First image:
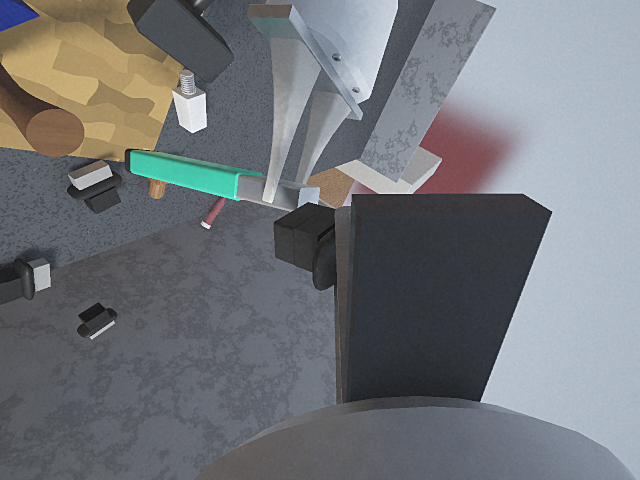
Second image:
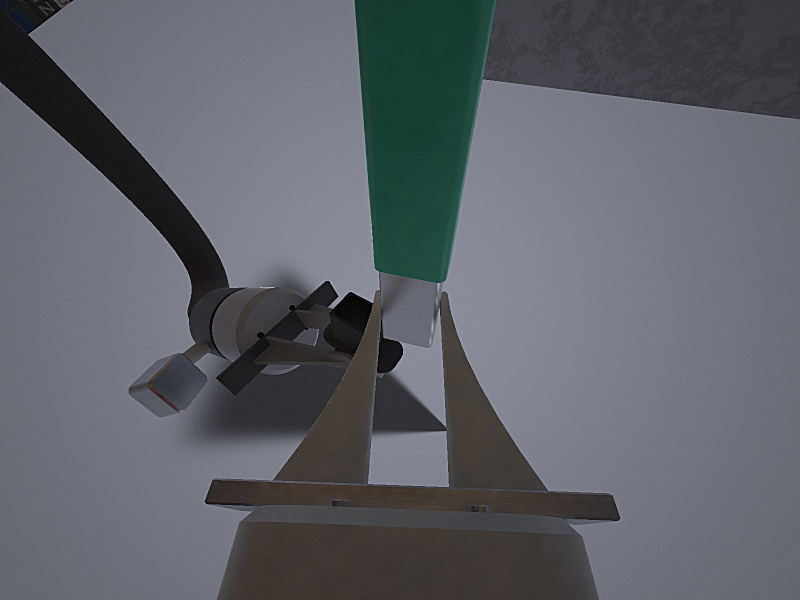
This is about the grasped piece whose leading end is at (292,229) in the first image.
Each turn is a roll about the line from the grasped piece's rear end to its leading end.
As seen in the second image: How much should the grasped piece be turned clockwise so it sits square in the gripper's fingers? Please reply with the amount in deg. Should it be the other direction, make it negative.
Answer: 0
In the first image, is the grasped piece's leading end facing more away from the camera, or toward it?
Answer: away
